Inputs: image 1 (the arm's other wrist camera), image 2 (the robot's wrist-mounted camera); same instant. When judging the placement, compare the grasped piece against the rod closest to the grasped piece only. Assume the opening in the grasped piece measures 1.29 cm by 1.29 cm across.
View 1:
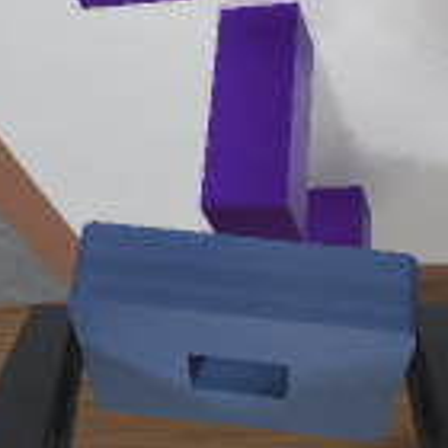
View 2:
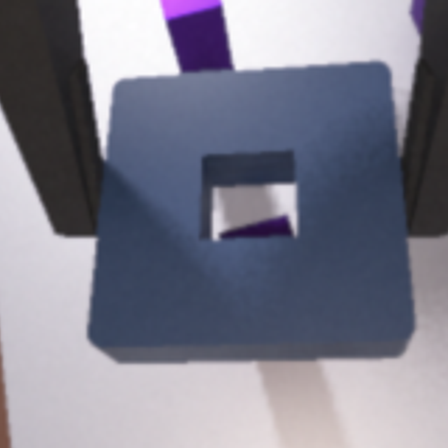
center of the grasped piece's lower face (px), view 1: (246, 303)
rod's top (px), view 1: (253, 226)
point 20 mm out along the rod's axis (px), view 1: (243, 364)
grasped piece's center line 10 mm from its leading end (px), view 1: (238, 375)
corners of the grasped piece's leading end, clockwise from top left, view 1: (81, 218), (420, 253), (383, 373), (108, 342)
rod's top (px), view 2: (262, 256)
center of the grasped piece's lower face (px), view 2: (255, 224)
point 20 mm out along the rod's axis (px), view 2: (252, 205)
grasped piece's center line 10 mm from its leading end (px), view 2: (248, 195)
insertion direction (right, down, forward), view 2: [0.08, 0.39, 0.92]
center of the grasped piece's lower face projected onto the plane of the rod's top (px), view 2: (261, 252)
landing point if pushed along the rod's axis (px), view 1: (252, 223)

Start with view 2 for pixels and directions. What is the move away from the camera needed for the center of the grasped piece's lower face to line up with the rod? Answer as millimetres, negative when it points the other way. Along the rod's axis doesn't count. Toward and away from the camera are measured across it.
-0.7

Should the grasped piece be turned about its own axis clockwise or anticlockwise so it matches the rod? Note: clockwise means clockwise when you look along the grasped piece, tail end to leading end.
anticlockwise

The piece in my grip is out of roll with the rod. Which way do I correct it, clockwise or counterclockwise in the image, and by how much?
Counterclockwise, by 14°.

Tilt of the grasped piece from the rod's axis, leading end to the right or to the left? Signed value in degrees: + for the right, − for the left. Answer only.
2

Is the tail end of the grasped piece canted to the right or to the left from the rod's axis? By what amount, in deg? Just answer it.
left, 2°

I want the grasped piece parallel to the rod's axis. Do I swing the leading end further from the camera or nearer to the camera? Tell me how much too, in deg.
further, 1°

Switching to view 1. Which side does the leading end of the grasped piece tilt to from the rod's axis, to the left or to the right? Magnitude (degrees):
right, 2°

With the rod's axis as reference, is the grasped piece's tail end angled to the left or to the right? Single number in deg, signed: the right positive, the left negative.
-2
